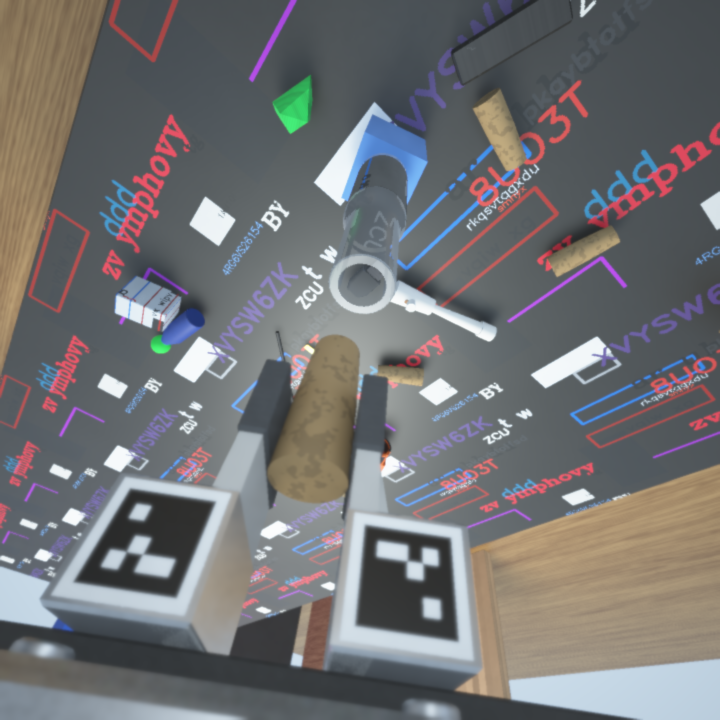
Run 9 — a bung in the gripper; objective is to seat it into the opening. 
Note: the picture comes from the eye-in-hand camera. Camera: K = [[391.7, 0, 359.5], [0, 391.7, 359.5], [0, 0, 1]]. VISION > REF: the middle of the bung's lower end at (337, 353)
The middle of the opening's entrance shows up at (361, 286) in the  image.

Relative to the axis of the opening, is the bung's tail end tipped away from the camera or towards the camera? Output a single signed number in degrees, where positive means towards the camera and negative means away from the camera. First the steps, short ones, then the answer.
Tip at (337, 353)
30 mm back along its center line: (316, 443)
If it were straight, that would be at (315, 447)
The difference has a component of 4.0 px towards the camera
At about 2.97 px/mm, that's 4.0 / 2.97 = 1.3 mm
Its tail end leans asin(1.3 / 30) = 2° that way, so its tip points away from the camera
So: 2

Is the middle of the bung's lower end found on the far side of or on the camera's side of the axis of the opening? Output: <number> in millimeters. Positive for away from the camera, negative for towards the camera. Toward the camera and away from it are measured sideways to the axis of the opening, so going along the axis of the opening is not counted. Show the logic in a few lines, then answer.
Tip at (337, 353), opening at (361, 286)
Gap along the axis ≈ 26.1 mm
Pushed straight in, it lands at (349, 299)
Its miss has a component of 16.2 px away from the camera
Scale that way ≈ 2.82 px/mm
Offset = 16.2 / 2.82 = 5.7 mm
So: 5.7

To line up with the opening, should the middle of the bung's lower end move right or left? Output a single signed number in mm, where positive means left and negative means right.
-2.9

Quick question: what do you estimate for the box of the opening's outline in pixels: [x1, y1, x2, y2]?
[337, 263, 386, 306]

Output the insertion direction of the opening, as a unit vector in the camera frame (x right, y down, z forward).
[0.10, -0.65, 0.75]

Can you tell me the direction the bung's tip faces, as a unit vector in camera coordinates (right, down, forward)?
[0.09, -0.61, 0.78]

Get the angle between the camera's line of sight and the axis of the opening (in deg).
30°

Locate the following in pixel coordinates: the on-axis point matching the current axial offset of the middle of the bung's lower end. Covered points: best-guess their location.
(351, 338)

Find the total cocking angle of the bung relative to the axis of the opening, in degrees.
3°
